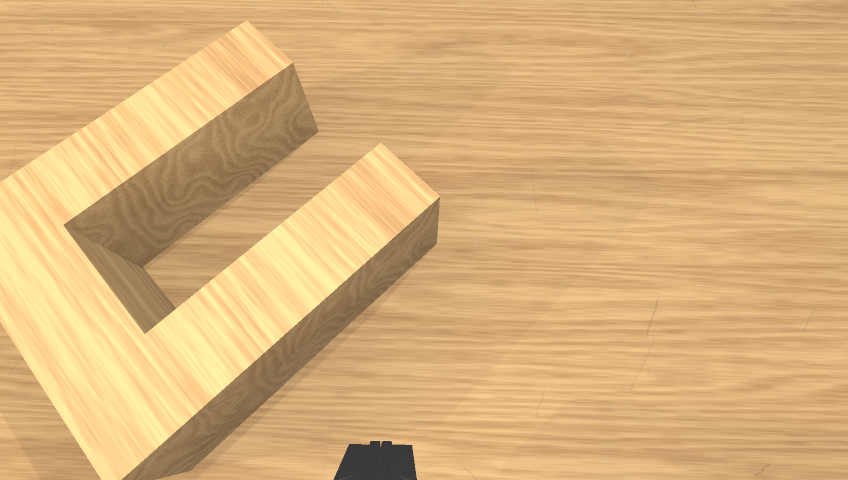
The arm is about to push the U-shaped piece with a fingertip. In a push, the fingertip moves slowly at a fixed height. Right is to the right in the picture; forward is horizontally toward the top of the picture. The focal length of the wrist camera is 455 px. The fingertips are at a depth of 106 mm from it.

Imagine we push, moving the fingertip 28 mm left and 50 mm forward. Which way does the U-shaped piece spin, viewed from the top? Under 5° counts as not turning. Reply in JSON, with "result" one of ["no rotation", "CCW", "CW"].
{"result": "CCW"}

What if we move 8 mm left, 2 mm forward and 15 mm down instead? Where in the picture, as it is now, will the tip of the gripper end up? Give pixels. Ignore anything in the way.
[355, 455]
